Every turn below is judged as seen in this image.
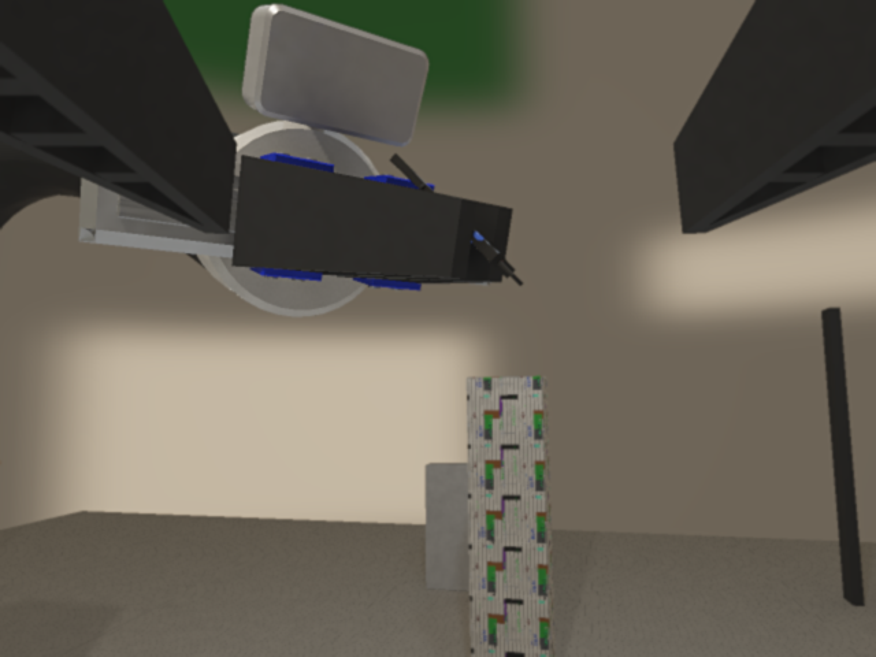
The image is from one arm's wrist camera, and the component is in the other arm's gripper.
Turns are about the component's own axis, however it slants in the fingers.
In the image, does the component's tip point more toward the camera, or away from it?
toward
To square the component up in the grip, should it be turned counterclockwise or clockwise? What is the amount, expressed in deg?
29 degrees counterclockwise
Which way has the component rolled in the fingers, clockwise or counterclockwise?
clockwise
